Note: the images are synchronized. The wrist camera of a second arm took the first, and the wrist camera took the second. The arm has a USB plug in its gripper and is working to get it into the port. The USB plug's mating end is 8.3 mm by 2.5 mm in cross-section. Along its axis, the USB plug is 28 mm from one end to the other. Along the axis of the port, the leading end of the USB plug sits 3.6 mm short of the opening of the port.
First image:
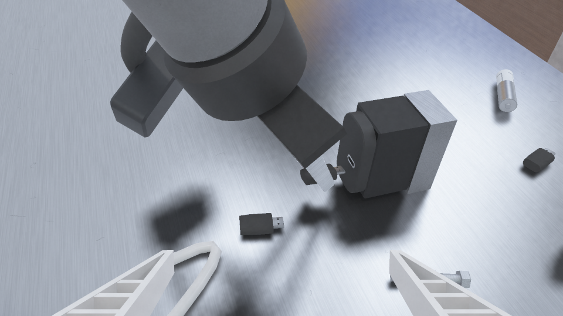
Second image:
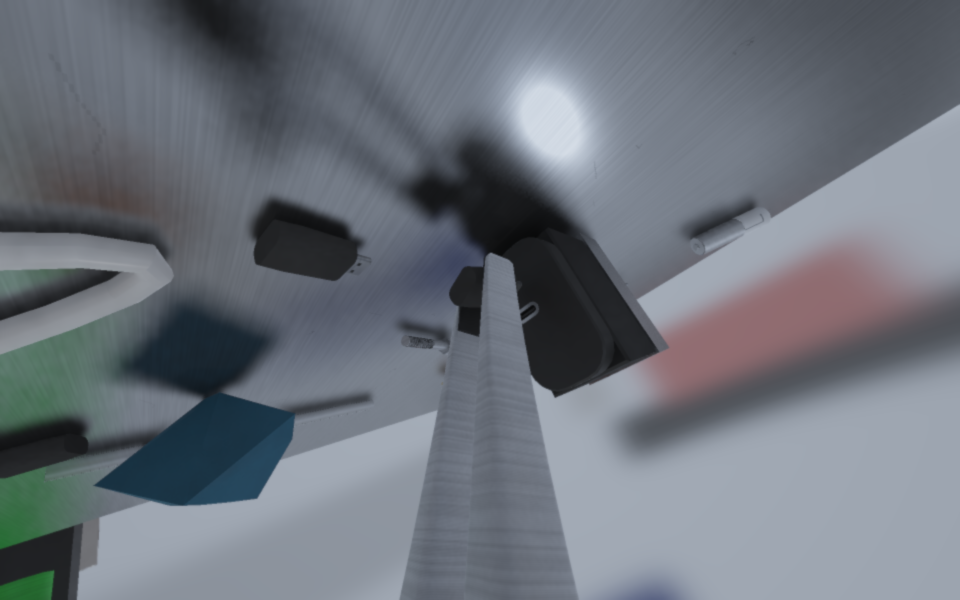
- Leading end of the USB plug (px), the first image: (343,169)
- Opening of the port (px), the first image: (351,161)
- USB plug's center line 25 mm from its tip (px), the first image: (307,176)
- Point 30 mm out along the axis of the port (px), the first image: (307,169)
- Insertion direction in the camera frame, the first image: [0.95, -0.18, 0.24]
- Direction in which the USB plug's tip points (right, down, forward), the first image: [0.95, -0.18, 0.24]
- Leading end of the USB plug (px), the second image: (515,290)
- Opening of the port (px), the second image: (527,312)
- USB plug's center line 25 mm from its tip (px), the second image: (468,286)
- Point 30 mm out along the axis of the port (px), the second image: (471,313)
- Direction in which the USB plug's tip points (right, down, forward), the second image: [0.67, 0.03, 0.74]
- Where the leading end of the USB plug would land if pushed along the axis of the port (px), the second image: (520,291)
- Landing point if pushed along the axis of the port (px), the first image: (348,168)

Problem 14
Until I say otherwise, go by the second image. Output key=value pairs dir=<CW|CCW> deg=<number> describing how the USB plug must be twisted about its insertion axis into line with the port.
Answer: dir=CW deg=15

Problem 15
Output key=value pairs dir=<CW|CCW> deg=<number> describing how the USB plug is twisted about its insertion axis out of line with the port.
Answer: dir=CCW deg=15

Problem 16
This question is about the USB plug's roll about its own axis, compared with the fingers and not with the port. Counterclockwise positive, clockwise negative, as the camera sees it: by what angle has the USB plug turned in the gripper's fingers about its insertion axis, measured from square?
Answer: 16°

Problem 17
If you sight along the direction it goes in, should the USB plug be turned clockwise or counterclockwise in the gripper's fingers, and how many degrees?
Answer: Clockwise, 16 degrees

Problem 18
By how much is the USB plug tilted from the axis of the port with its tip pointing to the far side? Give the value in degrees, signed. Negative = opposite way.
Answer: 0

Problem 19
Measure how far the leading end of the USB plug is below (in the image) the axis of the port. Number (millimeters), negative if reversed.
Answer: -8.1

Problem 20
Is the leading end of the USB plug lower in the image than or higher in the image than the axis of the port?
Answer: Higher

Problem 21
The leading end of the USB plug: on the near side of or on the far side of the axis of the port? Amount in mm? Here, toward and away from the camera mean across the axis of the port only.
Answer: Far side, 3.2 mm

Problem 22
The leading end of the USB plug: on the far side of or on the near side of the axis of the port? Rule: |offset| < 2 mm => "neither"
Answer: Far side
